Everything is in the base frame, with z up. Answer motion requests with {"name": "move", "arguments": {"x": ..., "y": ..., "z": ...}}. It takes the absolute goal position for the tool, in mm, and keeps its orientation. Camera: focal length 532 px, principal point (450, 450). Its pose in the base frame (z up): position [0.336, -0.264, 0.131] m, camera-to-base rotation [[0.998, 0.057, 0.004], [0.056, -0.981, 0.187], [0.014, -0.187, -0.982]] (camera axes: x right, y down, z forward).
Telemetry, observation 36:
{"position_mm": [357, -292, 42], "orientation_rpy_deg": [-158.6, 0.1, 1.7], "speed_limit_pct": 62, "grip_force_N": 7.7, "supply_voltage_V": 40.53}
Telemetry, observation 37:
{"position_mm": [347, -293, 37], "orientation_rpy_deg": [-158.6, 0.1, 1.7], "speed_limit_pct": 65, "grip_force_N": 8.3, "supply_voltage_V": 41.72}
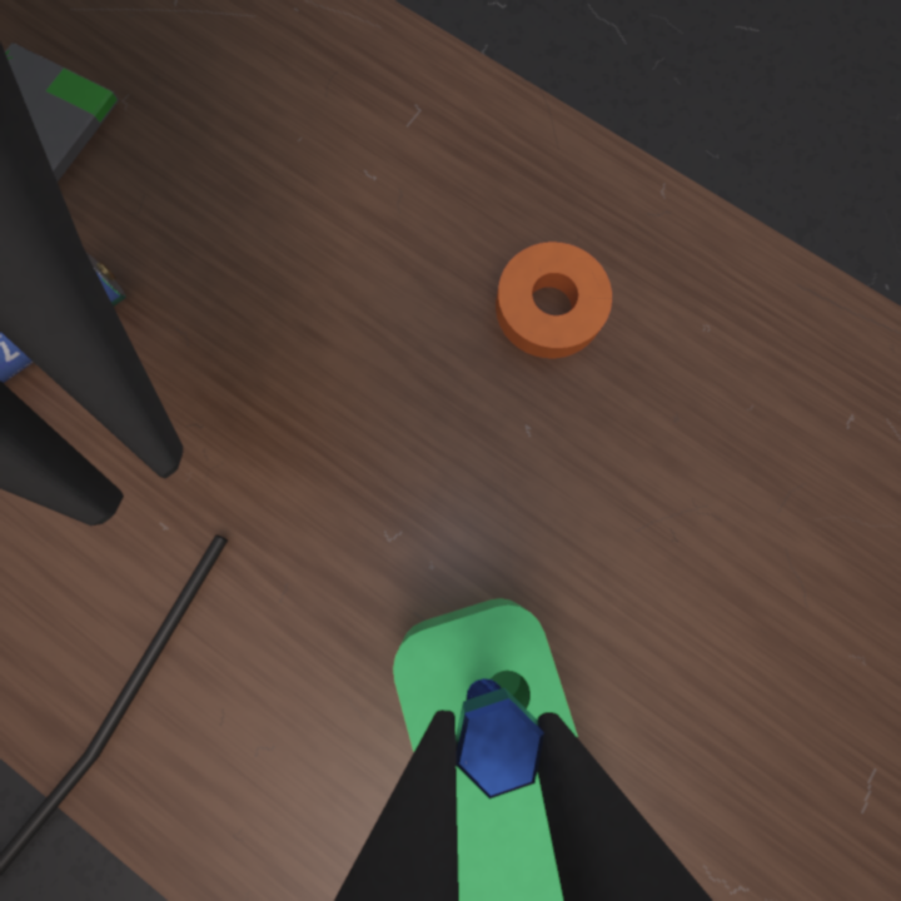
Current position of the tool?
[347, -293, 37]
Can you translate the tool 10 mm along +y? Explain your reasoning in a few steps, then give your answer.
Now at [347, -293, 37]
Move by [0, 10, 0]
x: 347 + 0 = 347
y: -293 + 10 = -283
z: 37 + 0 = 37
So: {"name": "move", "arguments": {"x": 347, "y": -283, "z": 37}}
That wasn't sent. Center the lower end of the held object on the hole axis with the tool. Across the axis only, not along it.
{"name": "move", "arguments": {"x": 352, "y": -292, "z": 37}}
